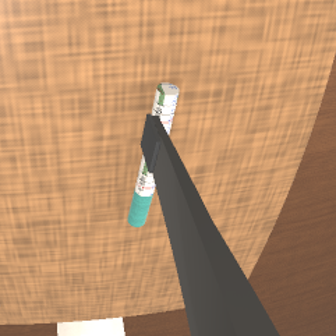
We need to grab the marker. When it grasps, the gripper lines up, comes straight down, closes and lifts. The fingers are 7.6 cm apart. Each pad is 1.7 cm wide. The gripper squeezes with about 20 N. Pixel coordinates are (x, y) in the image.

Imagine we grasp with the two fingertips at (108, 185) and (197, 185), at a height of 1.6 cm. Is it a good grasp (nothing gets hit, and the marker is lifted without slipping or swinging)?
No
